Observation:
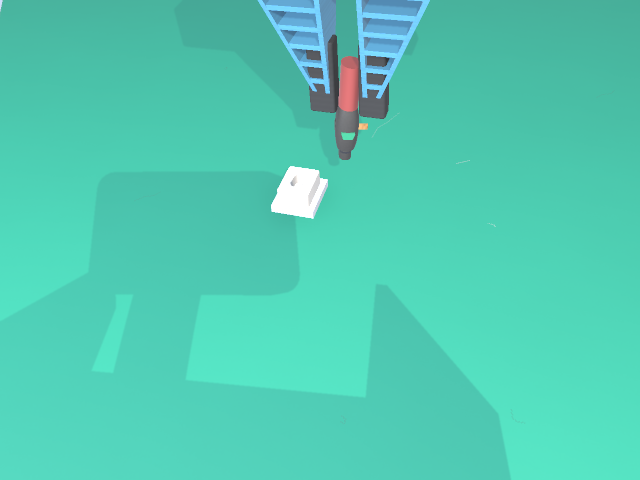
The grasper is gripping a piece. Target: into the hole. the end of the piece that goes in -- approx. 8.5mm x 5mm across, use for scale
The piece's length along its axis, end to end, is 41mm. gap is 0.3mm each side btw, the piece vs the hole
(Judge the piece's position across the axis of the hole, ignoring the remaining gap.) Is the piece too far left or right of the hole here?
right

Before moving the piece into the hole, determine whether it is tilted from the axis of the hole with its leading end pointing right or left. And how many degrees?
6° left

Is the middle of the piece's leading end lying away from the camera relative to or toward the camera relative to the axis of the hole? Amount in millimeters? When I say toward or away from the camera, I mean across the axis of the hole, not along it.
5.6 mm toward

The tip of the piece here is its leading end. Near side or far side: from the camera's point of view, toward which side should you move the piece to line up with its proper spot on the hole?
Far side

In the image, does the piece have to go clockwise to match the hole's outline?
Yes.

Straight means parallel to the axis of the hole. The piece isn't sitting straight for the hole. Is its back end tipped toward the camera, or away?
Away

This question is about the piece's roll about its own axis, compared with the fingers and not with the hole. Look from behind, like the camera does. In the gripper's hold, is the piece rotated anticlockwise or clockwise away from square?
It's rotated anticlockwise by 21 degrees.

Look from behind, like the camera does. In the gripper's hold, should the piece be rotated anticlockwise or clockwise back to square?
It should be rotated clockwise by 21 degrees.
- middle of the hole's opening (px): (298,180)
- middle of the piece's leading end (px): (344,155)
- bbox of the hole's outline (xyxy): [290, 173, 305, 186]
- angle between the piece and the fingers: 7°
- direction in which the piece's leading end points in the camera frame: [-0.04, 0.77, 0.64]
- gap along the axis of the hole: 16.2 mm
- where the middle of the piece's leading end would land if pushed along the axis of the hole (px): (345,184)
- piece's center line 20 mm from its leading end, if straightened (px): (342,115)
